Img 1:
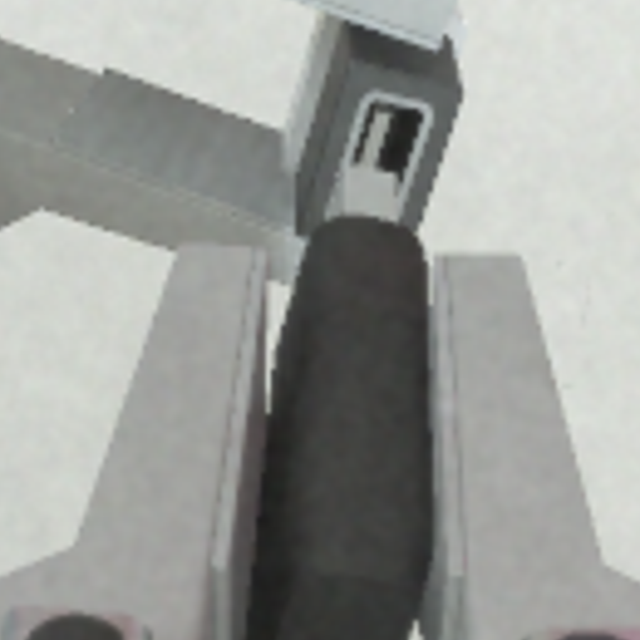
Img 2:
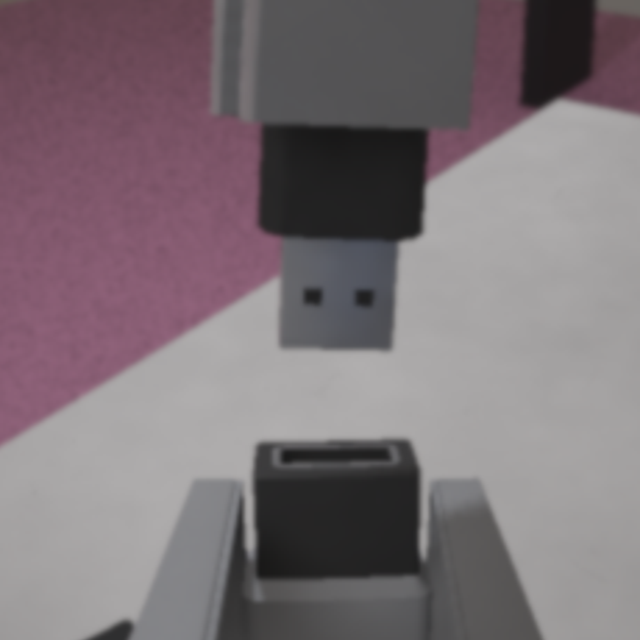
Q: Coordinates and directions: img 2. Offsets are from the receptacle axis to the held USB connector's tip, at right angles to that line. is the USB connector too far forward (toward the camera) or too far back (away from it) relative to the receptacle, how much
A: too far forward, 2.9 mm
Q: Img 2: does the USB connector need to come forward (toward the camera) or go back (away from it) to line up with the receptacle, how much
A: back, 2.9 mm
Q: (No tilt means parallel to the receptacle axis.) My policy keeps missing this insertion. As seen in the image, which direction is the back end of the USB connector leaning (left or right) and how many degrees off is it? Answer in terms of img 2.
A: Right, 3 degrees
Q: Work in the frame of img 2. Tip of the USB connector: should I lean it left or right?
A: Right.
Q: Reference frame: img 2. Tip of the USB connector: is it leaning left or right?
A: Left.
